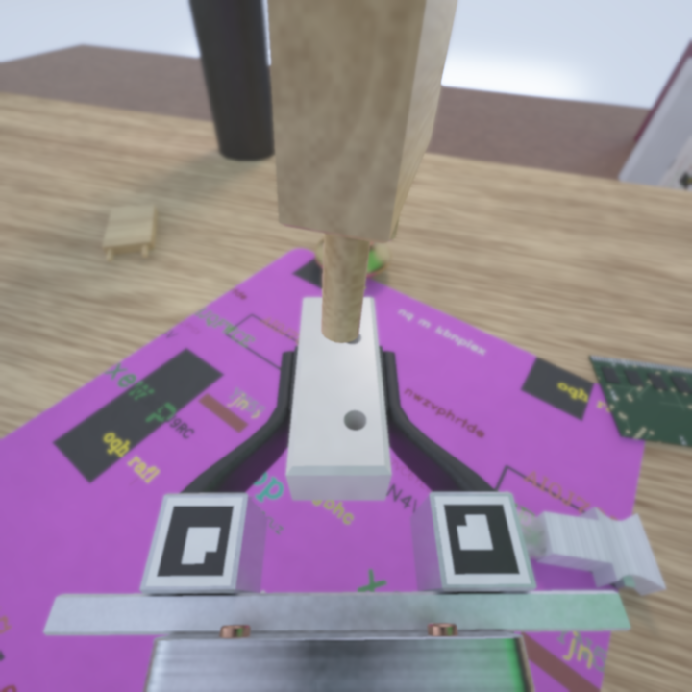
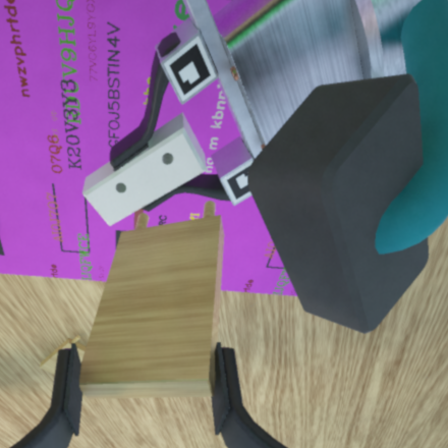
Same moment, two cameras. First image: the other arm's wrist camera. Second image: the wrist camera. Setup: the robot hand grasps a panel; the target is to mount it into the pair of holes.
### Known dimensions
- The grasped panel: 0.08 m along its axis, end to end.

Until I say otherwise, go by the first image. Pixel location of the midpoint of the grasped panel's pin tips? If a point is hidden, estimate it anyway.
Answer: (365,277)
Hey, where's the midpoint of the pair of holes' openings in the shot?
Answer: (353,374)
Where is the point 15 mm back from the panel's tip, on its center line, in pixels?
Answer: (380,154)
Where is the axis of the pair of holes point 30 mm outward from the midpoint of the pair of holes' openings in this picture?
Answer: (358,278)
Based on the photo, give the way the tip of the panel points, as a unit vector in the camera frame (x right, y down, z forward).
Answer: [-0.06, 0.75, 0.66]
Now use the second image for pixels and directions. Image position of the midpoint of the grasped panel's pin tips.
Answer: (176,210)
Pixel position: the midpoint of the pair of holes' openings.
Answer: (143,173)
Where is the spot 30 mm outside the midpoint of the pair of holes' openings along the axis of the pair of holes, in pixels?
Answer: (141,211)
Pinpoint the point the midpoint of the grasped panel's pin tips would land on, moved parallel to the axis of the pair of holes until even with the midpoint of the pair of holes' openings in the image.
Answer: (174,154)
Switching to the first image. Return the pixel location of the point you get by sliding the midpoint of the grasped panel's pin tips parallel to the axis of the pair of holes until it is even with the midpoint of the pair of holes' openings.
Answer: (355,433)
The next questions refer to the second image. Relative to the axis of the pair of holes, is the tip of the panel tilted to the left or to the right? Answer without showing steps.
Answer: right
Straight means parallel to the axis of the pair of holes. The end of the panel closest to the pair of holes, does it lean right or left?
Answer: It leans right.
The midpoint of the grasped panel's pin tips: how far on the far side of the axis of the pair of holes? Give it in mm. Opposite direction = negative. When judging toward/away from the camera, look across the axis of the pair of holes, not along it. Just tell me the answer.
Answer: -9
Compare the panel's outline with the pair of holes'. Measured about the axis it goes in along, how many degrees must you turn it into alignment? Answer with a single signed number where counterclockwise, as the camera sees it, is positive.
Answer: +16 degrees
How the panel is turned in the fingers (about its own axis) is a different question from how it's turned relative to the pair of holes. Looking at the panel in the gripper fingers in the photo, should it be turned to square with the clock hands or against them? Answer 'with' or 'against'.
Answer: with
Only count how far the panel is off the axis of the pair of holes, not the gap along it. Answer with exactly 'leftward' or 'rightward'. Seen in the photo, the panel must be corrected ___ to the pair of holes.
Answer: leftward
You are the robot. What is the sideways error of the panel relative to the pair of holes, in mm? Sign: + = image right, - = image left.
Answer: +14 mm
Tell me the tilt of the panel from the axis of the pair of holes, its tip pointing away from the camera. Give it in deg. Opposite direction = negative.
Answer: -1
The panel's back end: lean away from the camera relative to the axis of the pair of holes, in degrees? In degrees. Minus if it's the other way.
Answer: 1
